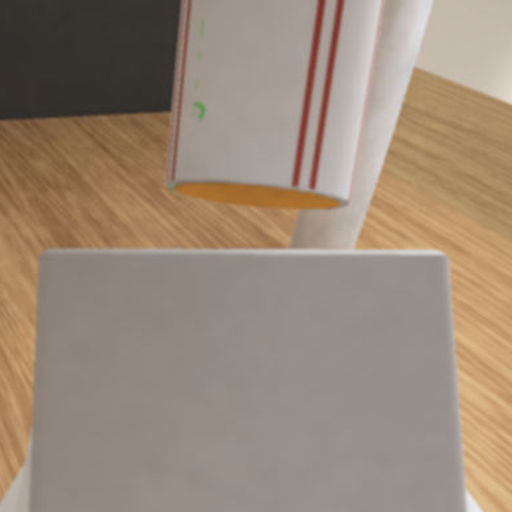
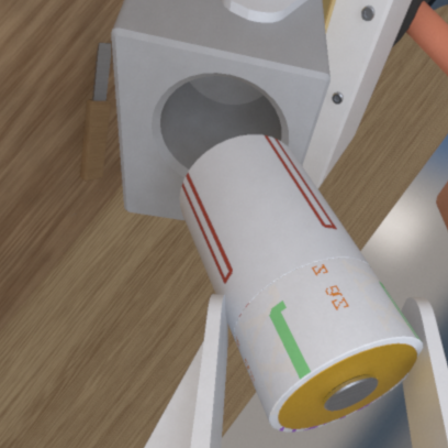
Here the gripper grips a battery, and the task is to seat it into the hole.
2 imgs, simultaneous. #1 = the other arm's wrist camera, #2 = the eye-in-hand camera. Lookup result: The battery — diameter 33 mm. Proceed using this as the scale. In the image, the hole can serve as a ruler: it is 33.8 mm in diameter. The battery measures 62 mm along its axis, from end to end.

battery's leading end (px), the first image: x=255, y=197
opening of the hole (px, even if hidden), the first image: x=262, y=300
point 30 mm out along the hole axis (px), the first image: x=258, y=152
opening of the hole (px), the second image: x=221, y=138
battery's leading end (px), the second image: x=240, y=190
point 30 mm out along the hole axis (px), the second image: x=212, y=217
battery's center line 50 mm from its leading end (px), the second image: x=324, y=343
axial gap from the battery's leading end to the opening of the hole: 17.0 mm
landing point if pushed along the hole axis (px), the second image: x=243, y=148
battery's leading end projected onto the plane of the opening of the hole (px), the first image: x=257, y=288
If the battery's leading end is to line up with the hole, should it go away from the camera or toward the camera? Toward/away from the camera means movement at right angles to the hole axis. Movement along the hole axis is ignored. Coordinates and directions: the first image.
away
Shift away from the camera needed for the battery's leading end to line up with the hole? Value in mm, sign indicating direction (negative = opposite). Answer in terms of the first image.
6.8
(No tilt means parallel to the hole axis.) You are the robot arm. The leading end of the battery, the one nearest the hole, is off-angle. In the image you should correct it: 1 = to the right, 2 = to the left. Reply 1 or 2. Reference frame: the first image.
1
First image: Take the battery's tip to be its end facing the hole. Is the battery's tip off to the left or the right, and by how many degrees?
The left, 9°
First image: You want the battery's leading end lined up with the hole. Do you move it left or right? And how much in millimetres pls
right, 0.7 mm
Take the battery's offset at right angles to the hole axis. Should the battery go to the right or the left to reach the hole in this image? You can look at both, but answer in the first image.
The right
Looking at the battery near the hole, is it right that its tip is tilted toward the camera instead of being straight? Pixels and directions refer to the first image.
No
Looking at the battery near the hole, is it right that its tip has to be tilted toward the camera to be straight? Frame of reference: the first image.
Yes
